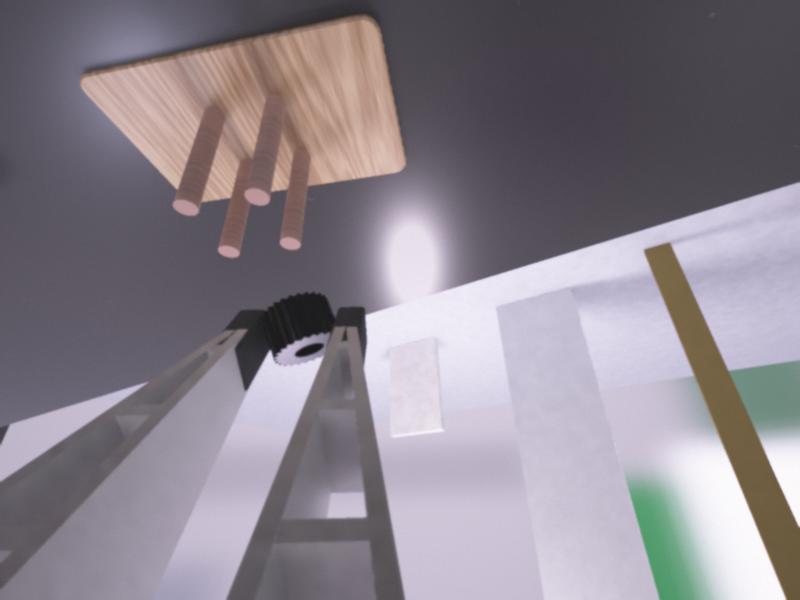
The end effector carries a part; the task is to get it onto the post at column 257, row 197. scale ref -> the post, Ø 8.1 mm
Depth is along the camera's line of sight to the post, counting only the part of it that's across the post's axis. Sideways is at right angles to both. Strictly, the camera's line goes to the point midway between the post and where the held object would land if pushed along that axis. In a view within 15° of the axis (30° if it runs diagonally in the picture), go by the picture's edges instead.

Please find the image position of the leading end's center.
(295, 310)
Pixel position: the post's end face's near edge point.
(257, 188)
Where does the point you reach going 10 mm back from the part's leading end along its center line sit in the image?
(304, 336)
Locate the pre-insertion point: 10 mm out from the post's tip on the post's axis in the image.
(252, 220)
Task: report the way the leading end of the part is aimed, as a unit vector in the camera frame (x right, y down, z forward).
[-0.40, -0.84, 0.38]
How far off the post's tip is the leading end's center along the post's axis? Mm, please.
35.9 mm
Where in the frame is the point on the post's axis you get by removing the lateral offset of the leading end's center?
(238, 288)
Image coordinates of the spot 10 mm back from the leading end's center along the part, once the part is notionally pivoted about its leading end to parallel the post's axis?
(292, 338)
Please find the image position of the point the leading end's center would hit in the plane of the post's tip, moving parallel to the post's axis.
(305, 225)
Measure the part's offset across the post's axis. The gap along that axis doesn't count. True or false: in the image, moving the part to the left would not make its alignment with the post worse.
True
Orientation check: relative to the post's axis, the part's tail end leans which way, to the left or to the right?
right
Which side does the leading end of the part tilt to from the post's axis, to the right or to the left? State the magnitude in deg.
left, 22 degrees
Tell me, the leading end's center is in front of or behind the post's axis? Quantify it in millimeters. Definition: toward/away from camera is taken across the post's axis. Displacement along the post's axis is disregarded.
behind, 9.7 mm
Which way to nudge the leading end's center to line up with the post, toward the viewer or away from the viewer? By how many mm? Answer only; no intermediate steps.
toward, 9.7 mm
